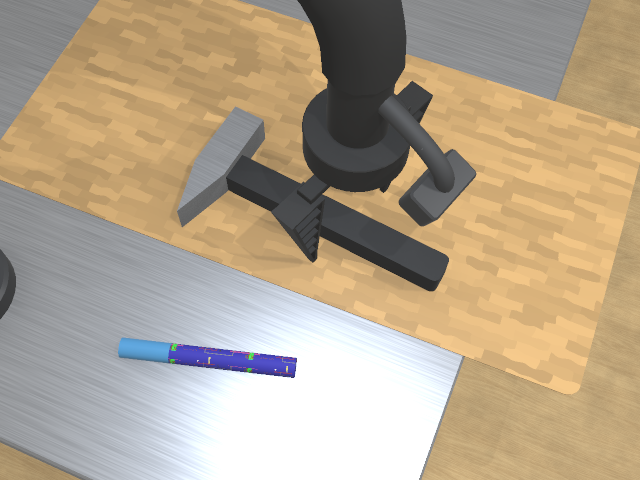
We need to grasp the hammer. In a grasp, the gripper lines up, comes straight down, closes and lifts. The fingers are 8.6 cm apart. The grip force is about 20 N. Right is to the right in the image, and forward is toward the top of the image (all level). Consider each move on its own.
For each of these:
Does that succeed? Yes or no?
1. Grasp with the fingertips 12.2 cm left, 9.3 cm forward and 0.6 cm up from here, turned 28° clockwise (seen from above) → No
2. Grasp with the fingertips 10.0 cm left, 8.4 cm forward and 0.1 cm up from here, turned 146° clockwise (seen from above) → No
